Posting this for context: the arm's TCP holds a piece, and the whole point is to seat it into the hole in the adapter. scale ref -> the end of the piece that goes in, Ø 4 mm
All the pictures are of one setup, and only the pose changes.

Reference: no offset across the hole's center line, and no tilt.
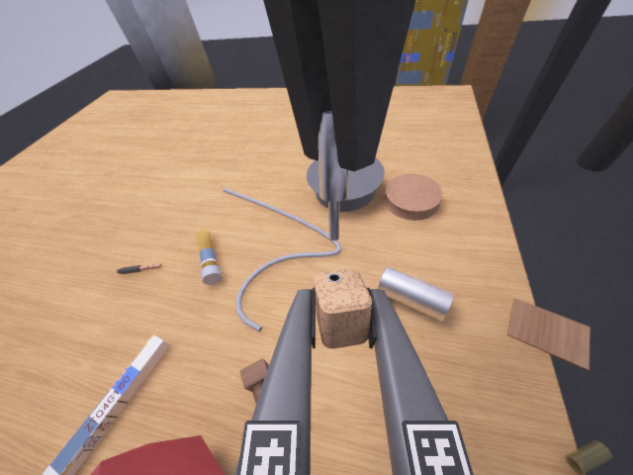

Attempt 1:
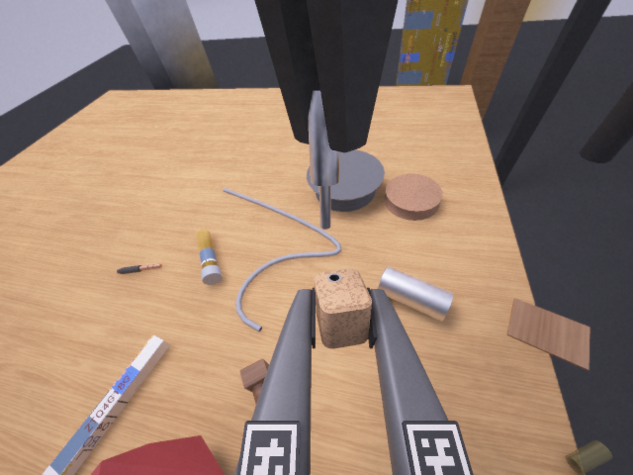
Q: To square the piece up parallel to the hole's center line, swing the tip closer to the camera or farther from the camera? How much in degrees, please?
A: Farther, 0.5°
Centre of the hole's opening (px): [334, 277]

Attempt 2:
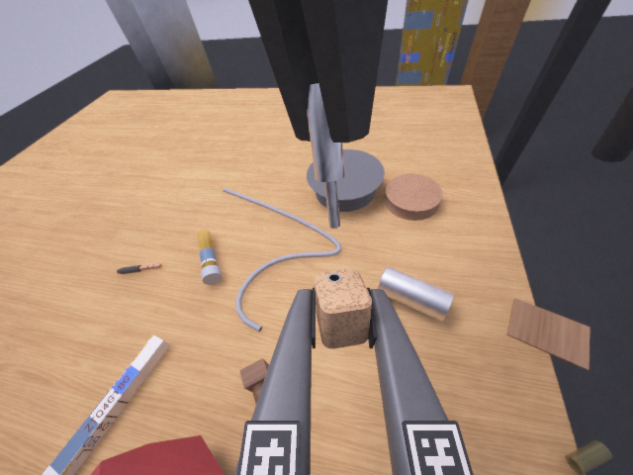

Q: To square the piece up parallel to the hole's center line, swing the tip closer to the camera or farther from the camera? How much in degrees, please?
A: Farther, 4.3°
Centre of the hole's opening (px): [334, 277]

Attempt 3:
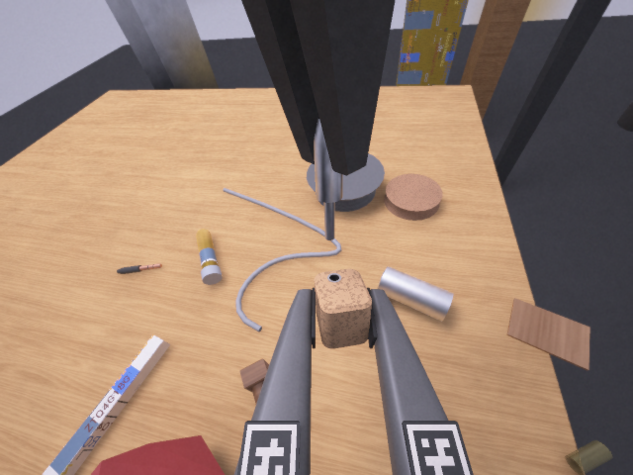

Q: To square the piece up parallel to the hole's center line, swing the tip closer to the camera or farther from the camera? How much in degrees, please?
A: 0.0°
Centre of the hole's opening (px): [334, 277]

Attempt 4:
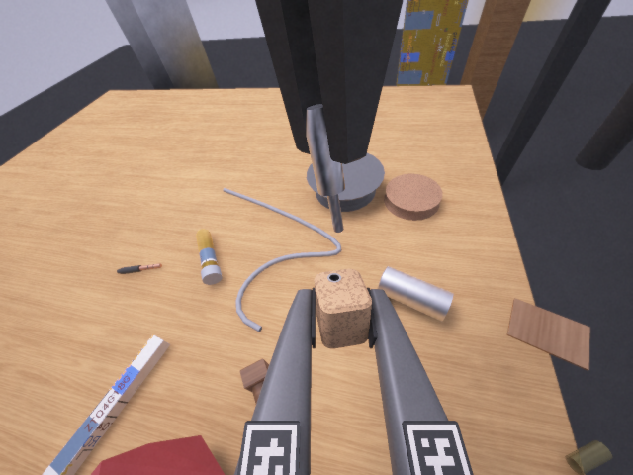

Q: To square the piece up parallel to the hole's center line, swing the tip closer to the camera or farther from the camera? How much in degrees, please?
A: Closer, 4.7°
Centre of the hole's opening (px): [334, 277]

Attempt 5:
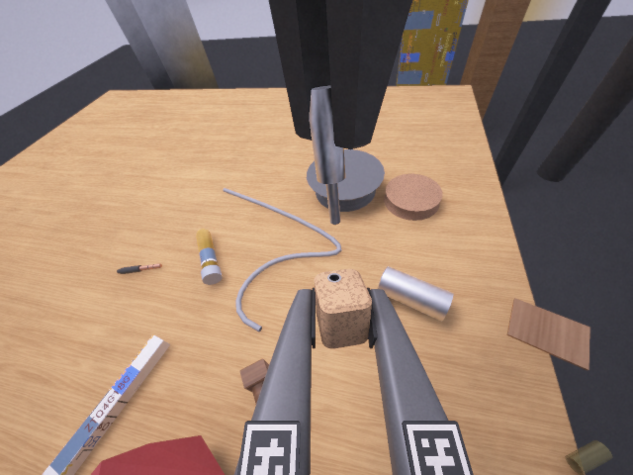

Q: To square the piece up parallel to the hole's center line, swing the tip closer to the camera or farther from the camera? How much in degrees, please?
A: Closer, 3.7°
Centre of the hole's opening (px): [334, 277]

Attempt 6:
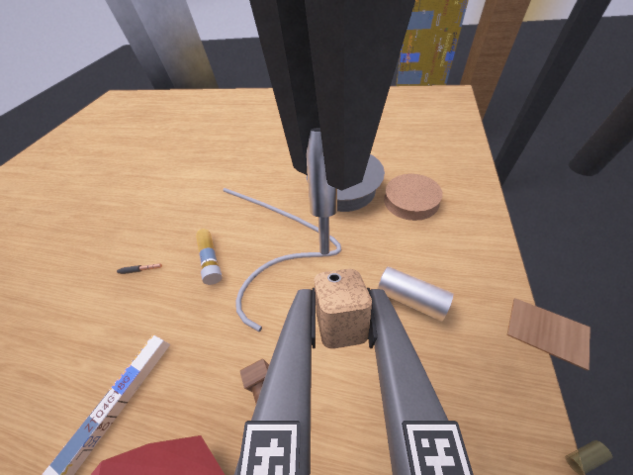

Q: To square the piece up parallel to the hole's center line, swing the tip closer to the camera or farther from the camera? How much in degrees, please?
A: 0.0°
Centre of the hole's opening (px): [334, 277]

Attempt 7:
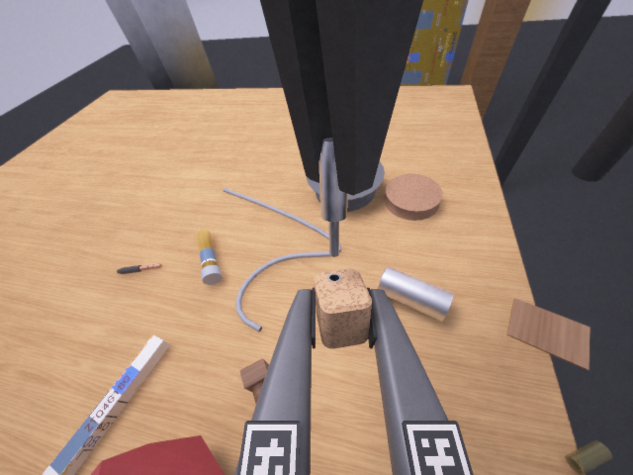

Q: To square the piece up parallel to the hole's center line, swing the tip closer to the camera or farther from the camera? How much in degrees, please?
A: 0.0°
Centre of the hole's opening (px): [334, 277]
